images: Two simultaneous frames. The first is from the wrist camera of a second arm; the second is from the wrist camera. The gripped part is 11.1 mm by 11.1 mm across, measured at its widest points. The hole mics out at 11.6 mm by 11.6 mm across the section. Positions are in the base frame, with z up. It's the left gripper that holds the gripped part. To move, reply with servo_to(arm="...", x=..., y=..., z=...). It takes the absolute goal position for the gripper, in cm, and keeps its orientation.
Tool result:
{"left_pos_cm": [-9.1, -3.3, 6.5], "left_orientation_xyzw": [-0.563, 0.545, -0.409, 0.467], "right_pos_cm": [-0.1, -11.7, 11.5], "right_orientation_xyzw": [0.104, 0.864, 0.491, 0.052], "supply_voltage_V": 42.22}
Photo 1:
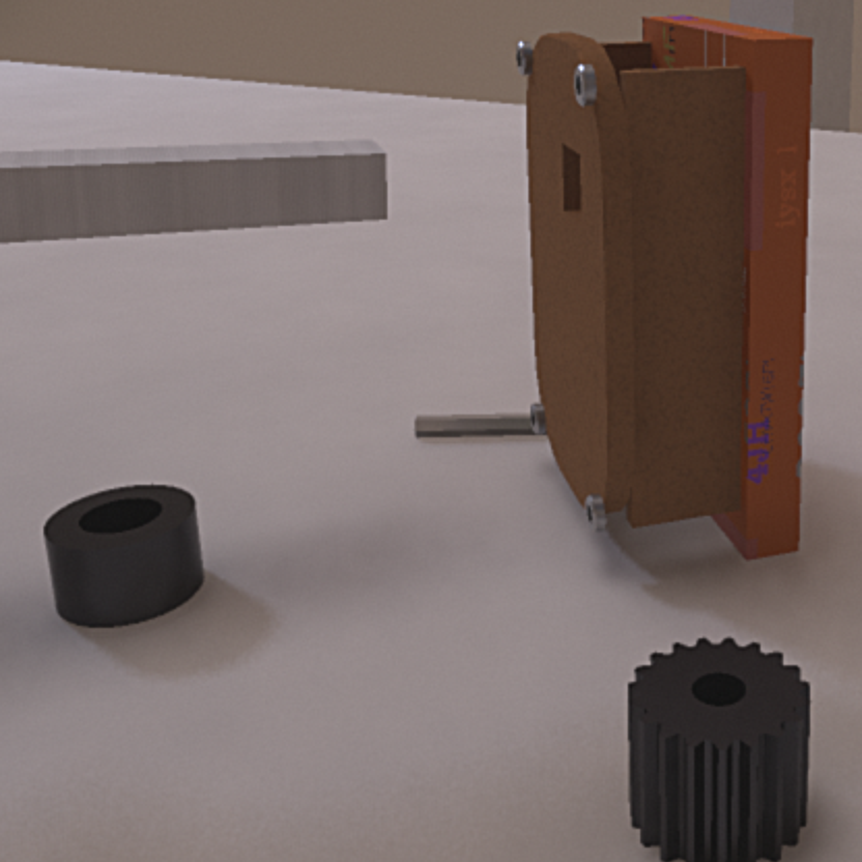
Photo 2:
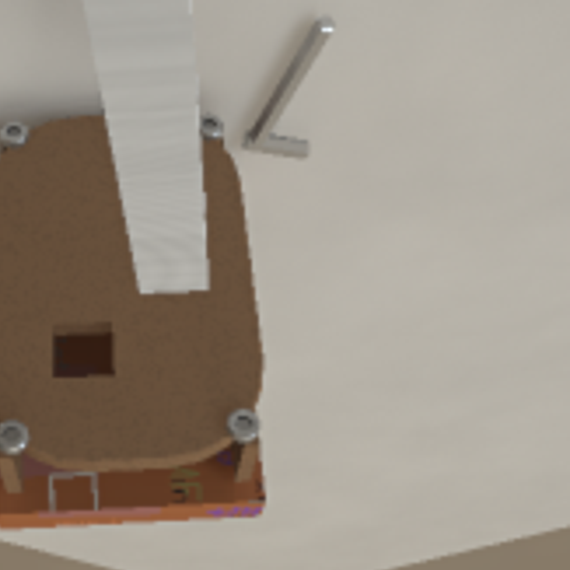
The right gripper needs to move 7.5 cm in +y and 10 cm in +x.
servo_to(arm="right", x=9.9, y=-4.2, z=11.5)
